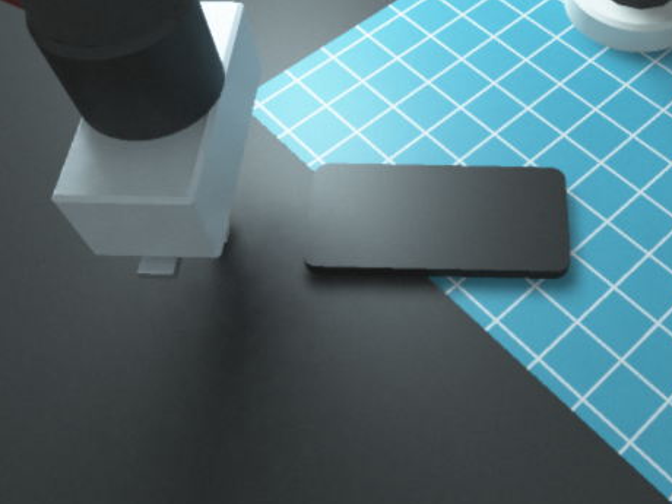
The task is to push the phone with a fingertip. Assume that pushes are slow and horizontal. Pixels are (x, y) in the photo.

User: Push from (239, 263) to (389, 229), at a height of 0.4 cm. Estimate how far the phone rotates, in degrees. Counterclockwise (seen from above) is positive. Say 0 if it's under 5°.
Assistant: 0
